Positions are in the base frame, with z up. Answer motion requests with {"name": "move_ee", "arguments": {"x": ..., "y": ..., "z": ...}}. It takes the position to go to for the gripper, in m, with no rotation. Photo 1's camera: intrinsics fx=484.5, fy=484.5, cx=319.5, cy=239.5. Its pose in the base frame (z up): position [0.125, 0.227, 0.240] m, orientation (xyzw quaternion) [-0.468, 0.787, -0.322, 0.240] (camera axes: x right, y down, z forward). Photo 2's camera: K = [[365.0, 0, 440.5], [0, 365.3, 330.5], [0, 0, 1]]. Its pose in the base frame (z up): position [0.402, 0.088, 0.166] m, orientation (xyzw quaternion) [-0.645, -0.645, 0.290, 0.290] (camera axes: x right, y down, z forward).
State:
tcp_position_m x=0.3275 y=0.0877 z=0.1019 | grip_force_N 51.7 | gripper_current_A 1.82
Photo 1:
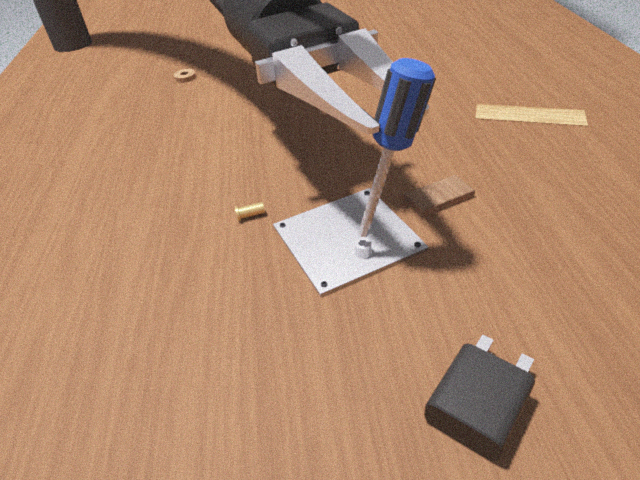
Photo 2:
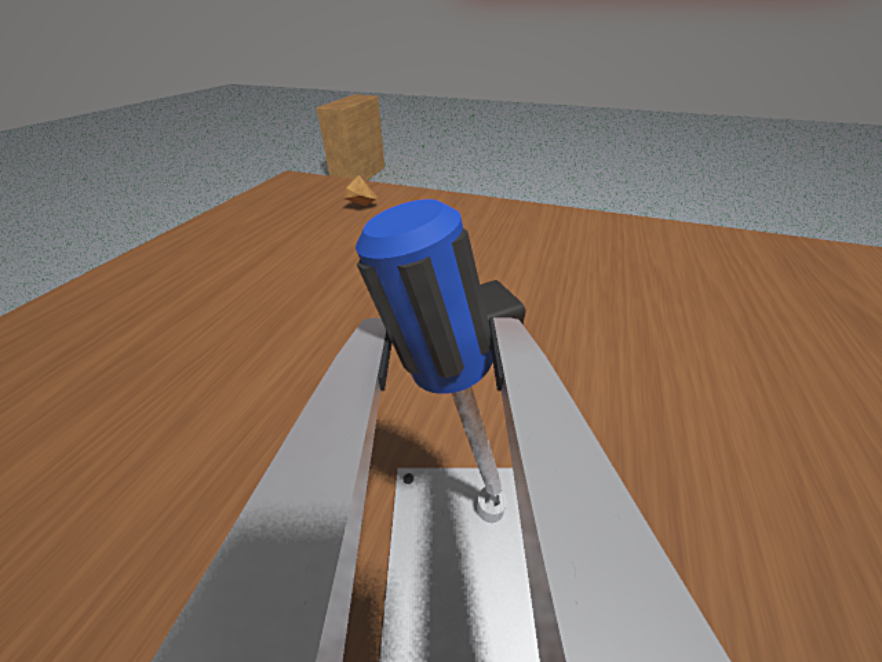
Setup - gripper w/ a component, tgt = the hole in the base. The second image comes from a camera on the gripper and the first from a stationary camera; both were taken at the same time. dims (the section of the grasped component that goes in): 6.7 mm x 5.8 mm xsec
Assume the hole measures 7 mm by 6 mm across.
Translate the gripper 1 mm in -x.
{"name": "move_ee", "arguments": {"x": 0.3265, "y": 0.0877, "z": 0.1019}}

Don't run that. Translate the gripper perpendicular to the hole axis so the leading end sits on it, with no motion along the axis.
{"name": "move_ee", "arguments": {"x": 0.3282, "y": 0.0875, "z": 0.1019}}

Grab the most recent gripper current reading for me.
1.82 A
